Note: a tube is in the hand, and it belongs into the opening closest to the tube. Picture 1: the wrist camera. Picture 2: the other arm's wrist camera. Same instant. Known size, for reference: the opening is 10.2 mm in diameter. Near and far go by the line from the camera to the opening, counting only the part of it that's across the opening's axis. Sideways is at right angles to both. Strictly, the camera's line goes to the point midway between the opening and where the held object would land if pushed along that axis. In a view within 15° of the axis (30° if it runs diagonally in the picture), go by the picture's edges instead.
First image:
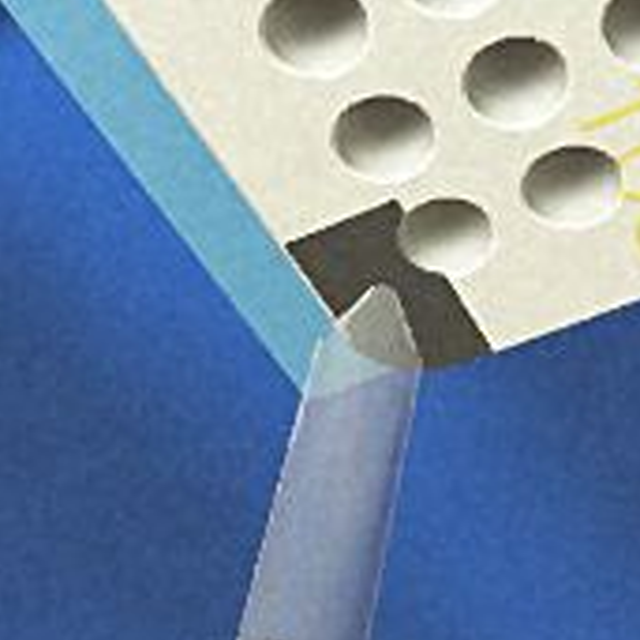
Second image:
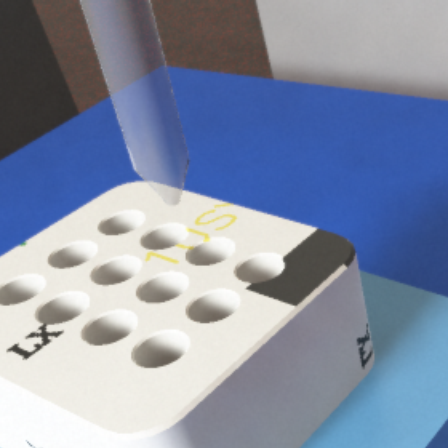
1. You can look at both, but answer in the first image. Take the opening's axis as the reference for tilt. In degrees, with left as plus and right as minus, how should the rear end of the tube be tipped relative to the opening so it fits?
-10°

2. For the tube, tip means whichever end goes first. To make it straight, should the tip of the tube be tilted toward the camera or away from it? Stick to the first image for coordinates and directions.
The tip should be tilted 2° away from the camera.
